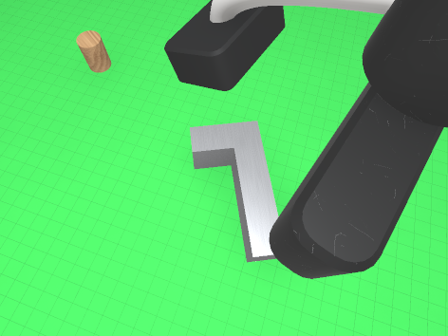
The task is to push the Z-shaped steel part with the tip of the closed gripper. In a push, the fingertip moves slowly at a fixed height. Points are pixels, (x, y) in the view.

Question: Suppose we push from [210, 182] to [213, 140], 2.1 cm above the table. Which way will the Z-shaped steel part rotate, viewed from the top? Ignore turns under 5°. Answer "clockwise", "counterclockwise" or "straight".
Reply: clockwise
